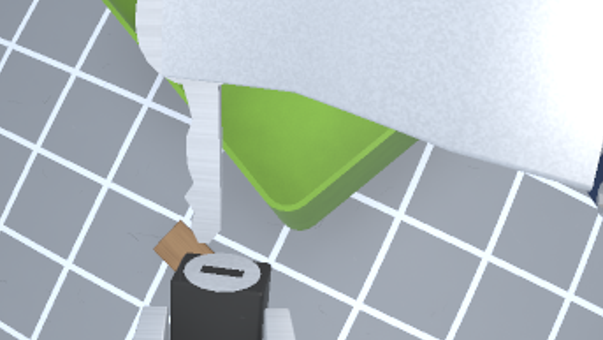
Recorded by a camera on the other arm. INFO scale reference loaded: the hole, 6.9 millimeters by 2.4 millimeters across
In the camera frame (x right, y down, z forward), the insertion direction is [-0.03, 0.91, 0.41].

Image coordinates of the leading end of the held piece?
x=204, y=240

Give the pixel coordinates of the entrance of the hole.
x=222, y=271

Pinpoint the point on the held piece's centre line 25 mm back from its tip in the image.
x=200, y=102

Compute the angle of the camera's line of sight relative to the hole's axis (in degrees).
60°

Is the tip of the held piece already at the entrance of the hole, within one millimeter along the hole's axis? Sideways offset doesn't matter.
Yes

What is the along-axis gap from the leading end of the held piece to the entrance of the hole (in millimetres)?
0.2 mm

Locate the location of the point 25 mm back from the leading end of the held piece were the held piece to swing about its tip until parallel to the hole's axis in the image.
x=209, y=100

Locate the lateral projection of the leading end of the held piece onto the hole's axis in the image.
x=222, y=270

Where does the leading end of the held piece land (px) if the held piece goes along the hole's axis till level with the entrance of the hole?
x=204, y=241

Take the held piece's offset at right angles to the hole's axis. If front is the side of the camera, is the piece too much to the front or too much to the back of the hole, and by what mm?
Too much to the back, 10.1 mm.

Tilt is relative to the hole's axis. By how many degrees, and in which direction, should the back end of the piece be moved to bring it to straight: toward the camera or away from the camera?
3°, away from the camera

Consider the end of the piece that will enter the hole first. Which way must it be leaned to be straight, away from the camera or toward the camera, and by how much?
Toward the camera, 3°

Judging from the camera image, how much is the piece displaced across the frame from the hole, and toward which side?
3.1 mm toward the left

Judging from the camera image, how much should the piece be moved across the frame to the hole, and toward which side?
3.1 mm toward the right

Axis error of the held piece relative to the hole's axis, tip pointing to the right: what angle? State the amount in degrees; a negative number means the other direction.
3

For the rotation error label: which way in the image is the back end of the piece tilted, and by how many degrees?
Left, 3°
